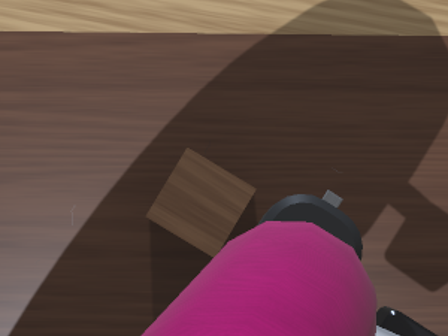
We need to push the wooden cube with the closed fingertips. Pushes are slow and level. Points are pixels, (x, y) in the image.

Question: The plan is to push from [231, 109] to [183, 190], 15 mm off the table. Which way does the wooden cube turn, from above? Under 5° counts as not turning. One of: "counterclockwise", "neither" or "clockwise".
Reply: counterclockwise
